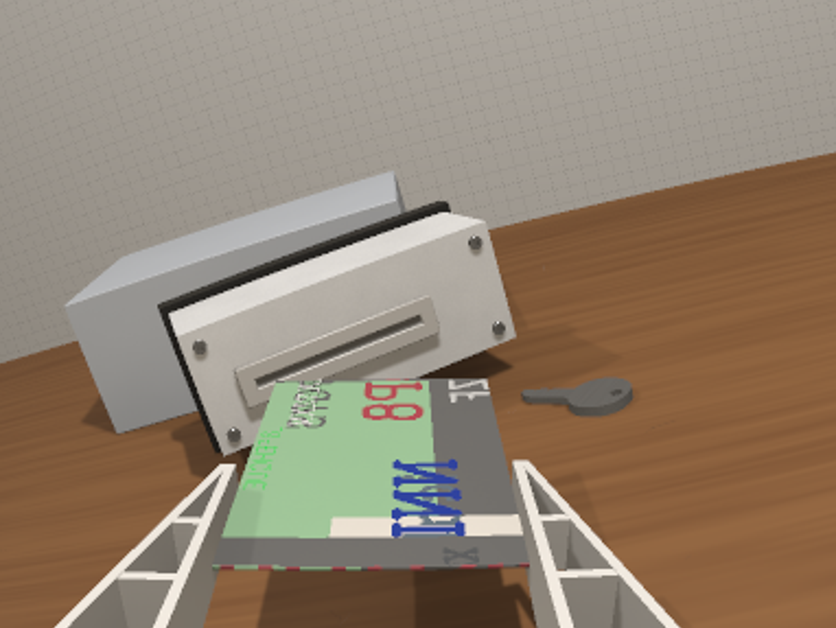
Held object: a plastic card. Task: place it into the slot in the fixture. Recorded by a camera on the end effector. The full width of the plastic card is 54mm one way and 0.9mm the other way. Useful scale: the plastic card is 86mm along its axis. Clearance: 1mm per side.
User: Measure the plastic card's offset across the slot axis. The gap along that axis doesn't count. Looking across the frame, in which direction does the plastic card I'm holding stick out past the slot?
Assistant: To the left.
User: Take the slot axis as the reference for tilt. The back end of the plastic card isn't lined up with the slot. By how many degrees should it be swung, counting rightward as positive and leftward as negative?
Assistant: +18.5°
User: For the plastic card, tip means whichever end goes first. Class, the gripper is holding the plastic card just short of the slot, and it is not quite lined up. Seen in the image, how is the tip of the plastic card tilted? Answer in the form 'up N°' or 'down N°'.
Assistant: up 5.7°
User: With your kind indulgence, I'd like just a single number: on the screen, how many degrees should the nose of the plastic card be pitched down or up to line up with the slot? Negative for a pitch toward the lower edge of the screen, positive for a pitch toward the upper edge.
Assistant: -5.7°
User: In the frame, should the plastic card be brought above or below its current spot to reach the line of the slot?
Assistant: Below
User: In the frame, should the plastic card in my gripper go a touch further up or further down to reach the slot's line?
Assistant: down
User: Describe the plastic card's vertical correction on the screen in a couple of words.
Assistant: Move it down
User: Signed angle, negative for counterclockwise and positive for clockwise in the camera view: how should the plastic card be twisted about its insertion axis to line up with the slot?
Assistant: -15.5°
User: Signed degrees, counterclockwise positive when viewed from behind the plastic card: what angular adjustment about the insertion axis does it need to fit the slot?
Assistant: +15.5
